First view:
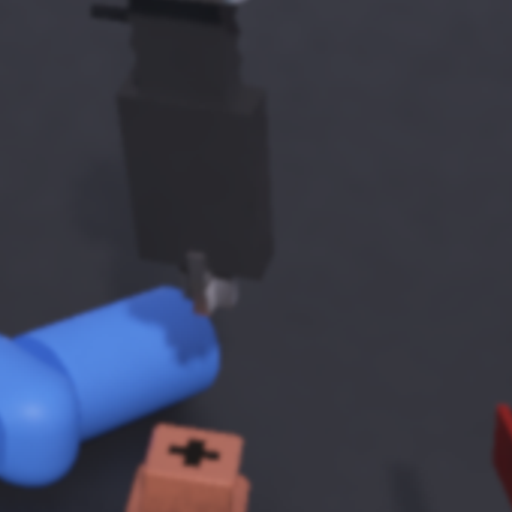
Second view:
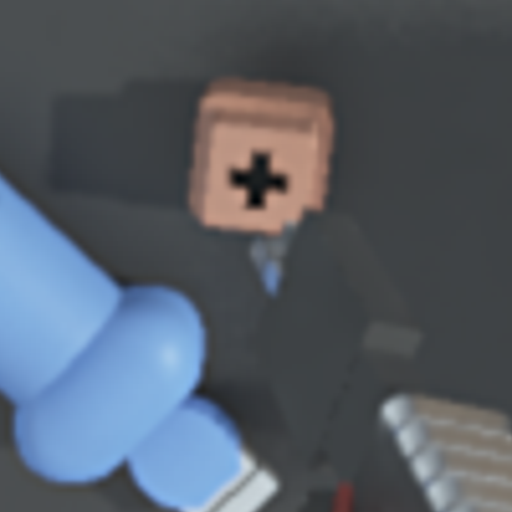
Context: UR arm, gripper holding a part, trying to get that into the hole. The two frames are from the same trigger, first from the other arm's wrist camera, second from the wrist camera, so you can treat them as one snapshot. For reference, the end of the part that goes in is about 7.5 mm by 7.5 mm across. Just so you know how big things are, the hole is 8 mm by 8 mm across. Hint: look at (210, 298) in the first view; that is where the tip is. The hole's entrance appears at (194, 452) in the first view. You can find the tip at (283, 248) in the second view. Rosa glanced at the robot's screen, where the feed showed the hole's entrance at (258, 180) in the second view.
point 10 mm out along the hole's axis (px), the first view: (200, 397)
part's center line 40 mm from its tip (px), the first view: (186, 48)
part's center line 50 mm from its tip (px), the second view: (413, 491)
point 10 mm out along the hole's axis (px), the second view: (255, 201)
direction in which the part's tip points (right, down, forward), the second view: [-0.32, -0.56, 0.76]
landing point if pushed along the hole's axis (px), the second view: (288, 183)
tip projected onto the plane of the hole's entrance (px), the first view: (191, 466)
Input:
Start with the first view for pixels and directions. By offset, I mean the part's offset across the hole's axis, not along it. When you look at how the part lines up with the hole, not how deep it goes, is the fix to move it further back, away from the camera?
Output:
Yes
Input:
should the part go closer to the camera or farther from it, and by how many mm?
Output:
farther from the camera, 3.9 mm
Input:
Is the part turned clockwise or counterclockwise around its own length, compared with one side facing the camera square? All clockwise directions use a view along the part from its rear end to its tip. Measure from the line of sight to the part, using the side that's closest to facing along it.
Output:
clockwise
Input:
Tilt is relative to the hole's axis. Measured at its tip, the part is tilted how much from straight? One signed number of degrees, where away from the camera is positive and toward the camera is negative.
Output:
+16°
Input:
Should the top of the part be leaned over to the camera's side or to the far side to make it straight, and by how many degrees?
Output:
To the far side, 16 degrees.
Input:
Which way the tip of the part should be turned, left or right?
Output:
It should be turned to the left.
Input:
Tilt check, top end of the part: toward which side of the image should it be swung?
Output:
Right
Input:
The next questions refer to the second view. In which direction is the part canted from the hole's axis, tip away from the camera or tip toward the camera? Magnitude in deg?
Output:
toward, 9°
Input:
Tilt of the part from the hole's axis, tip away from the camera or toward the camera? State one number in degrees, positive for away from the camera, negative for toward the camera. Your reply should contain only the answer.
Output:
-9
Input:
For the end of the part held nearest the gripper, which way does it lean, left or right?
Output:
right
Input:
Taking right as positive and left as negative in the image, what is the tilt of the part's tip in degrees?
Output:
-16°
